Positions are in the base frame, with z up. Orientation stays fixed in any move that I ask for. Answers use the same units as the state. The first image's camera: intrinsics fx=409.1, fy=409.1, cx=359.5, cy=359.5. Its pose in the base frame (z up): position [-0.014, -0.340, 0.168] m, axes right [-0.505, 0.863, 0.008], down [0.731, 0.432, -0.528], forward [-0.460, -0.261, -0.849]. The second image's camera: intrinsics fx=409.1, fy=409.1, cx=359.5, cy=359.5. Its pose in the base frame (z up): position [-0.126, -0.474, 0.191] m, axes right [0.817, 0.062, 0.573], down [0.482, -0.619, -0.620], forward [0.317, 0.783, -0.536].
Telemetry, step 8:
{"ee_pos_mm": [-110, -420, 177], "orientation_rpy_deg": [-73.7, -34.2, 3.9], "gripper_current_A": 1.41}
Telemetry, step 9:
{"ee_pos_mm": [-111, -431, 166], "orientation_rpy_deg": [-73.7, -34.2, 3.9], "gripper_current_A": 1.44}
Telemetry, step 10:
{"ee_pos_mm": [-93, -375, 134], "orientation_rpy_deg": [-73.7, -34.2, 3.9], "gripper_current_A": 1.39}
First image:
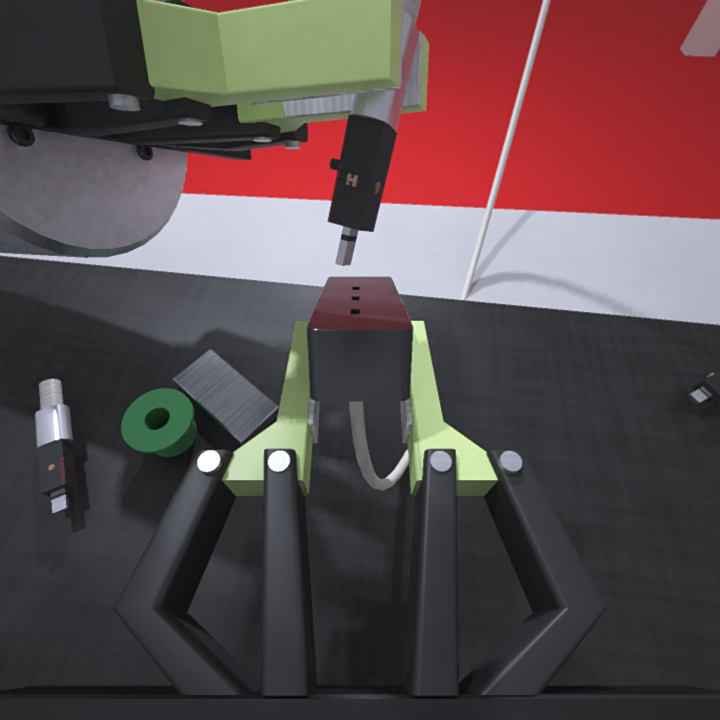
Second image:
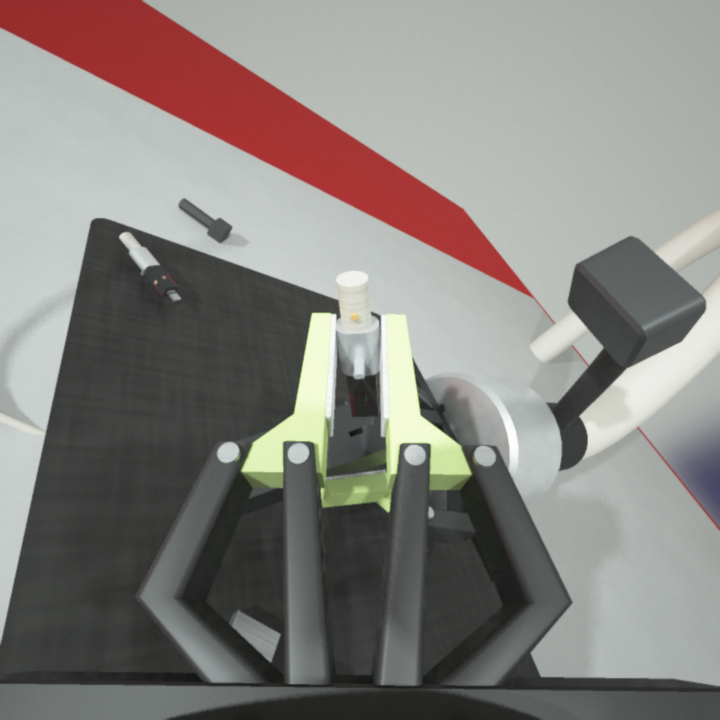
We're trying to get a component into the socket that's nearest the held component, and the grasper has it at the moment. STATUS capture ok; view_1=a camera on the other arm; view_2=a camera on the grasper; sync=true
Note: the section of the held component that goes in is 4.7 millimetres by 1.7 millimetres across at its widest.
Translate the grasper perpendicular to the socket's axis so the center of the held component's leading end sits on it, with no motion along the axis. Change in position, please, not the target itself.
[-3, 1, -2]
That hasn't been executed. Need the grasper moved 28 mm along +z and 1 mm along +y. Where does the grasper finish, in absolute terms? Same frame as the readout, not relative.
[-93, -374, 162]
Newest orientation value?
[-73.7, -34.2, 3.9]
